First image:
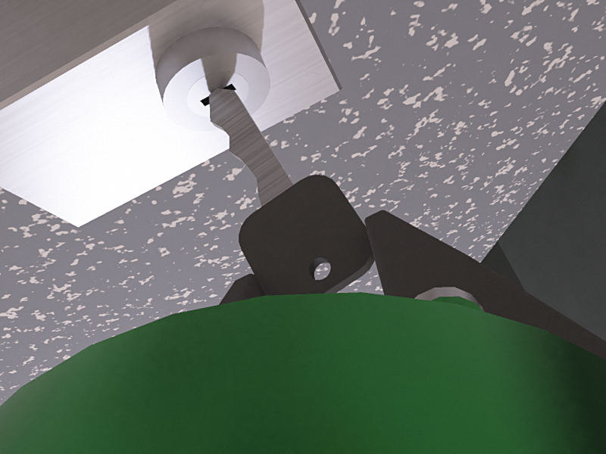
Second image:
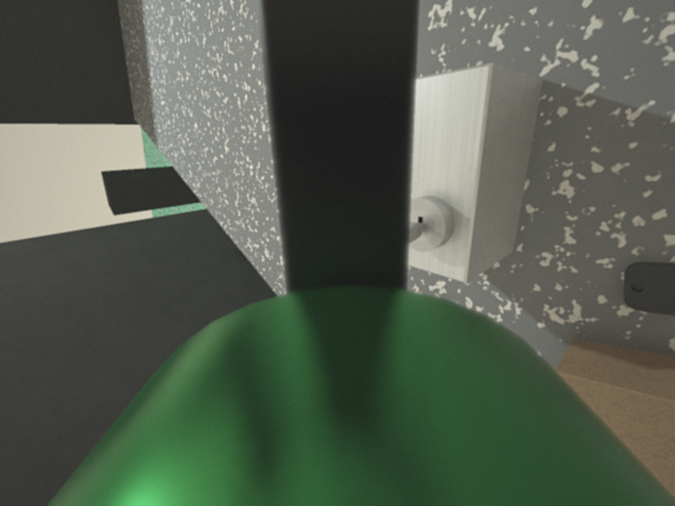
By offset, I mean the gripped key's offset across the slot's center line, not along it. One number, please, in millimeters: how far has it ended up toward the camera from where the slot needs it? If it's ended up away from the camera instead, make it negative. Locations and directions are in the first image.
+0.8 mm
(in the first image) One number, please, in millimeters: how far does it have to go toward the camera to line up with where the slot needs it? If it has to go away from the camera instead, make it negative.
-0.8 mm
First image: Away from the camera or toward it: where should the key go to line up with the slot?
Away from it
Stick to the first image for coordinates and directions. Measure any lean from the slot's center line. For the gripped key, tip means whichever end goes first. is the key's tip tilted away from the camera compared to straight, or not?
yes
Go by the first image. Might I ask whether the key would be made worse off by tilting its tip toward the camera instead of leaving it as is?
No
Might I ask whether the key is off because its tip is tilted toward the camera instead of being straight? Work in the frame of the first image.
No
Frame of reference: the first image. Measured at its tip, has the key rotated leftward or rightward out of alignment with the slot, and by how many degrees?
Leftward, 9°
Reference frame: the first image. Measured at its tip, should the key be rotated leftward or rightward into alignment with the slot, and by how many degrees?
Rightward, 9°
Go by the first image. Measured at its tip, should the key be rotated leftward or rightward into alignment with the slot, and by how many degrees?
Rightward, 9°
